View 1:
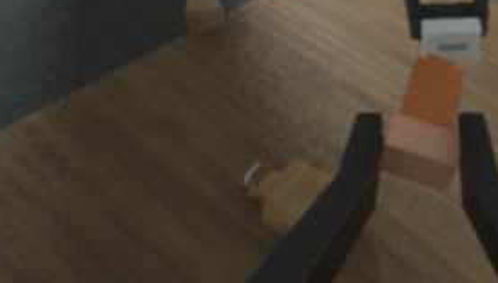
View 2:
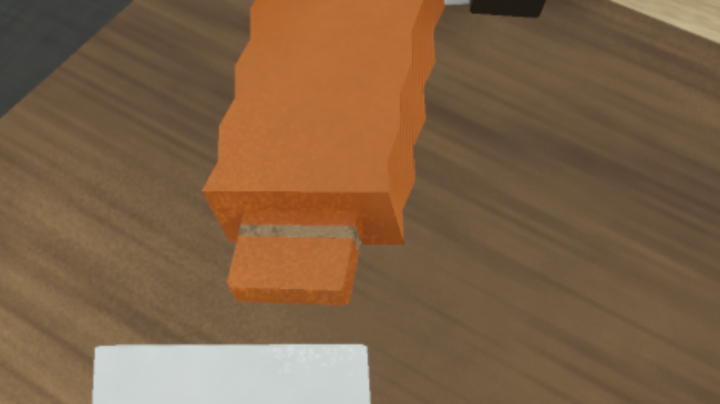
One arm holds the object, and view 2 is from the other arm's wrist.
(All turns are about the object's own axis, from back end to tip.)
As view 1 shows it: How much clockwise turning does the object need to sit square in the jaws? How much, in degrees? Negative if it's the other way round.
-18
